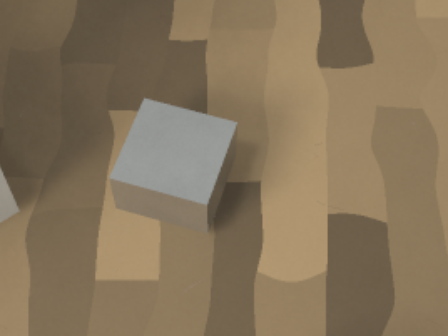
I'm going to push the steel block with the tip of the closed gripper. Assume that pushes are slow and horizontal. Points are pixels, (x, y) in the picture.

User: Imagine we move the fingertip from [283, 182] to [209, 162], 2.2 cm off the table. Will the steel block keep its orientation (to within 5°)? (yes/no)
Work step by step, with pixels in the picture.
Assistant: In the picture, it goes mostly left.
The center of mass is at [175, 165]. Projected to the push's height, it's at [175, 157].
The push's line passes through the center of mass.
Pushing left, through the center of mass, slides it with almost no turn.
Answer: yes
